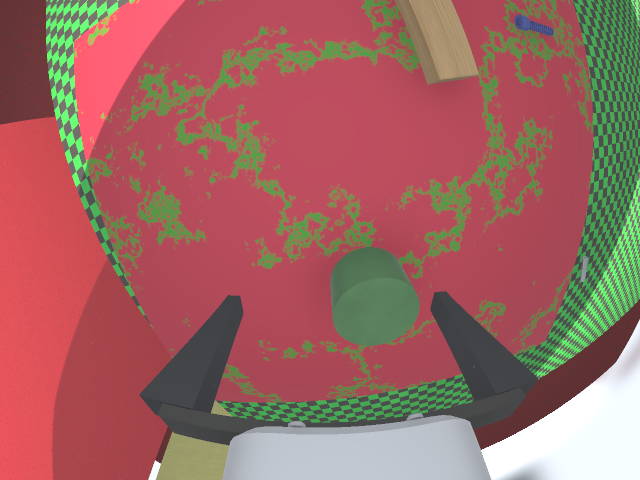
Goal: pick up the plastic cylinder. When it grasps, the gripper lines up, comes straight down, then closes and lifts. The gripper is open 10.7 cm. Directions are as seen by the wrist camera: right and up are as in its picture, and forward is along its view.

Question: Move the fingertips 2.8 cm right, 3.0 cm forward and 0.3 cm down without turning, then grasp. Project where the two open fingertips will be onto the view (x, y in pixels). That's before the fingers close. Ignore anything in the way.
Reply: (297, 298) and (450, 292)

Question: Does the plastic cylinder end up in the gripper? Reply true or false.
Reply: true

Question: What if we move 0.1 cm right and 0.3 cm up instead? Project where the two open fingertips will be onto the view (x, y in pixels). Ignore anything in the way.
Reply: (242, 299) and (433, 295)

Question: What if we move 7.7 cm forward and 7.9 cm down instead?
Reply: (272, 366) and (390, 363)
